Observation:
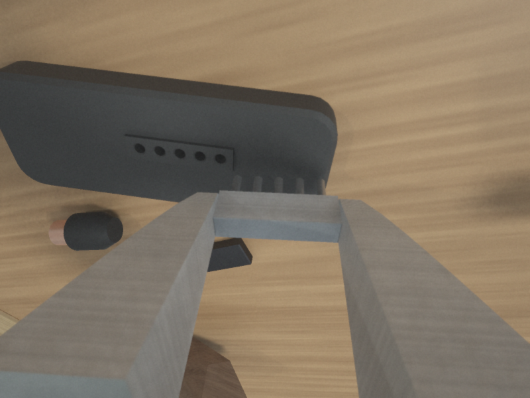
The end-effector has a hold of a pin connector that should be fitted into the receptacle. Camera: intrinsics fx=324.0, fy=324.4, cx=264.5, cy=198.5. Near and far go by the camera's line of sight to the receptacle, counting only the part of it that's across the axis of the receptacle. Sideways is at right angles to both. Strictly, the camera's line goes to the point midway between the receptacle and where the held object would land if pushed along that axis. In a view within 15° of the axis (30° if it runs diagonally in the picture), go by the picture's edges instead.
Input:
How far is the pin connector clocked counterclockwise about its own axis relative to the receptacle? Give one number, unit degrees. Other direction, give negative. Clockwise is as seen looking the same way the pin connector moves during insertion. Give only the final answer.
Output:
4
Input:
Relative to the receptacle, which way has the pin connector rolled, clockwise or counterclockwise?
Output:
counterclockwise
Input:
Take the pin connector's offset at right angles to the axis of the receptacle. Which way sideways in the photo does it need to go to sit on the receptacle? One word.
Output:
left
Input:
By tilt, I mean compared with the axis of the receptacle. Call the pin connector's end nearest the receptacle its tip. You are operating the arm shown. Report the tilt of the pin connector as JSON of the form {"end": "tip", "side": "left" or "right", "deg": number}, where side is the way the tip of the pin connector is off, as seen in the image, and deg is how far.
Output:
{"end": "tip", "side": "left", "deg": 3}
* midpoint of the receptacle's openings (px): (179, 154)
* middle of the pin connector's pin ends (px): (278, 180)
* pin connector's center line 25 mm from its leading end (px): (276, 226)
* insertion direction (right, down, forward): [0.11, -0.63, 0.77]
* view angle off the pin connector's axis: 37°
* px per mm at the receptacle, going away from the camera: 2.1
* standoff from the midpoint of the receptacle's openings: 2.0 mm
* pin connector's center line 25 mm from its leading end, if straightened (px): (272, 225)
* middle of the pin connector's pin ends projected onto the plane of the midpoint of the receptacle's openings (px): (279, 177)
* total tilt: 3°
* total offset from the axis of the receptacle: 39.8 mm
